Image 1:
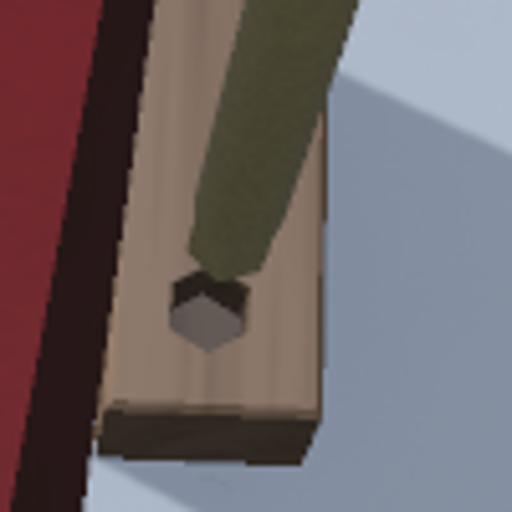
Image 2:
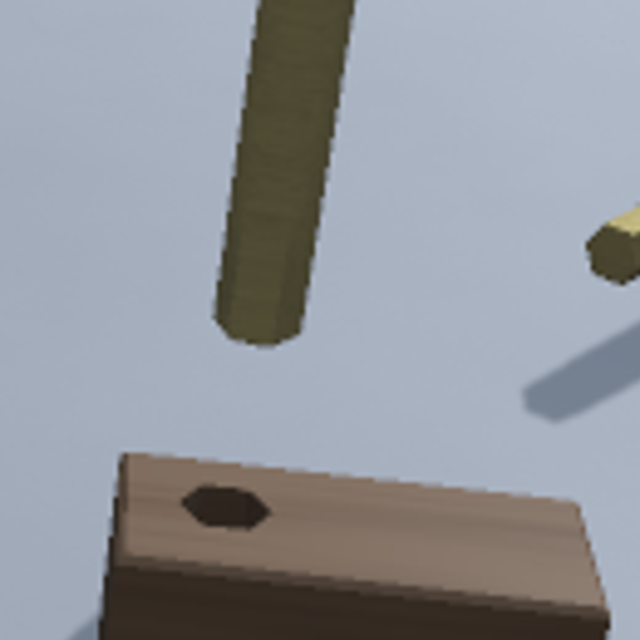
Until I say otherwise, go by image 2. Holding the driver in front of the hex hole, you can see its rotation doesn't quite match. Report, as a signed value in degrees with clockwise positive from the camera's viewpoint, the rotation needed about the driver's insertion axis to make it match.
-12.5 degrees
